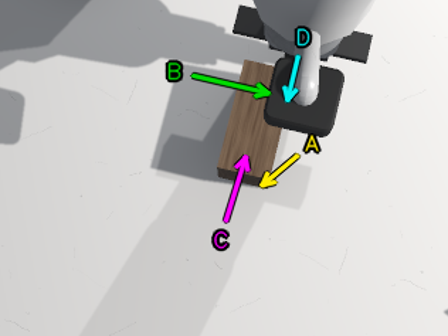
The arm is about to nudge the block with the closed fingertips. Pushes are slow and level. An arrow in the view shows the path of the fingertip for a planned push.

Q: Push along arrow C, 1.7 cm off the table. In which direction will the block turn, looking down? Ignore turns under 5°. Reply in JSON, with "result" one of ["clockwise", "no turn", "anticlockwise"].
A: {"result": "no turn"}

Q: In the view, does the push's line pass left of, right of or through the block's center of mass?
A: Through it

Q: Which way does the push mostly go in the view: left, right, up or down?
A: up
